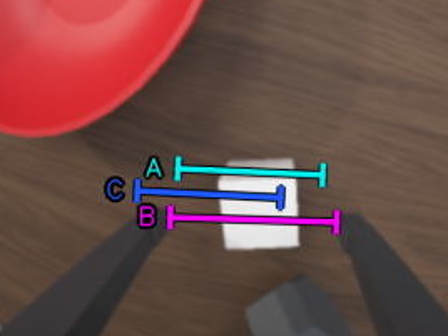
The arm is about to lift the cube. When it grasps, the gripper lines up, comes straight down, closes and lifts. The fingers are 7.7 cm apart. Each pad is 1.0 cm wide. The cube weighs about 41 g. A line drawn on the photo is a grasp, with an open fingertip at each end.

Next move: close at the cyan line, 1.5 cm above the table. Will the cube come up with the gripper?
Yes.
